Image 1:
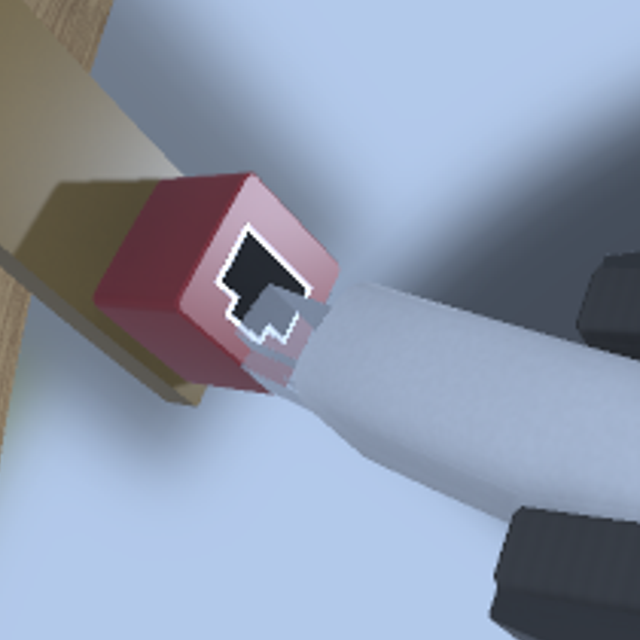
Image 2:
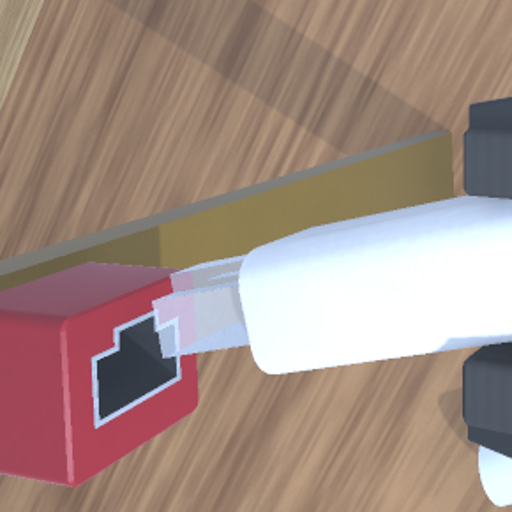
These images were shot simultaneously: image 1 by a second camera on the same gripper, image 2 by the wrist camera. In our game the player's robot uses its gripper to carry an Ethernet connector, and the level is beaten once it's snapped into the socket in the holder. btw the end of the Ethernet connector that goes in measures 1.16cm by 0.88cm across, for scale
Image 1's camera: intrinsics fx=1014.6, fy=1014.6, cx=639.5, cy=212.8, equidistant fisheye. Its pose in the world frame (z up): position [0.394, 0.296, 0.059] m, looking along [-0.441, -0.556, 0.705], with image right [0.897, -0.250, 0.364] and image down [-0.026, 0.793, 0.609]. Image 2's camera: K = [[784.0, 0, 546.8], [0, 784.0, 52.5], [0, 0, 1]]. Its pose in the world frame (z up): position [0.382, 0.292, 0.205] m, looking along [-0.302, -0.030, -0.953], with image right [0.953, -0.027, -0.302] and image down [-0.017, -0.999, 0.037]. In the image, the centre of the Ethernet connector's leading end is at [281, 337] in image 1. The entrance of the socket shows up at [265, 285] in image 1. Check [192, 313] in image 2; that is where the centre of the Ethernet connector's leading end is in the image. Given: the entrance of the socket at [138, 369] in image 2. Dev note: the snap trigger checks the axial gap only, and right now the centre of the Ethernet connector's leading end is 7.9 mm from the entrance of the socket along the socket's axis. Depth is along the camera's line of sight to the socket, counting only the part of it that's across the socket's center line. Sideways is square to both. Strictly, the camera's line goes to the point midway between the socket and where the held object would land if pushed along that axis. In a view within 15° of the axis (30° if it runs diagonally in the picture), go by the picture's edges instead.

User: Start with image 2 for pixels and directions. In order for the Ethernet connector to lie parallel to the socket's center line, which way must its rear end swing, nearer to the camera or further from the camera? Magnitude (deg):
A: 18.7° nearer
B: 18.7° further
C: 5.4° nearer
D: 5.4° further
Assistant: D

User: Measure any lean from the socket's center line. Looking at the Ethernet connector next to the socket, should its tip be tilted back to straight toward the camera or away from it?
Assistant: Its tip should be tilted back toward the camera.

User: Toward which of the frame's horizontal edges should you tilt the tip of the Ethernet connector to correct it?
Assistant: Toward the top edge

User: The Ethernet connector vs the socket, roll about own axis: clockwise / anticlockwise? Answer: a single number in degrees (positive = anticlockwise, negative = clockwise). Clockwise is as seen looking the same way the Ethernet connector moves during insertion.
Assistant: -1.8

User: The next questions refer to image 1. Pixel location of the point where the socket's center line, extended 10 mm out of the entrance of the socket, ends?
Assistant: [324, 287]

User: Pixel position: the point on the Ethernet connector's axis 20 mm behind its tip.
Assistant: [401, 386]

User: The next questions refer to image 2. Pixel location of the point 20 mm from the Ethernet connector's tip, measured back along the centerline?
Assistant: [329, 289]

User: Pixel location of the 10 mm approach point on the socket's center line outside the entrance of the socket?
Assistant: [204, 377]

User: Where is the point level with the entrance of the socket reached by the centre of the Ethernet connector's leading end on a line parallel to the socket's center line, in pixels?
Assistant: [141, 308]

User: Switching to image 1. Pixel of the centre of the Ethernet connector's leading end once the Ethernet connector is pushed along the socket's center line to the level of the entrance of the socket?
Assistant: [235, 333]

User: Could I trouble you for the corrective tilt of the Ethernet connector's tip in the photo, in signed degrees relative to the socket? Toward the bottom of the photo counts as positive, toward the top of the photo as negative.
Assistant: +10.6°
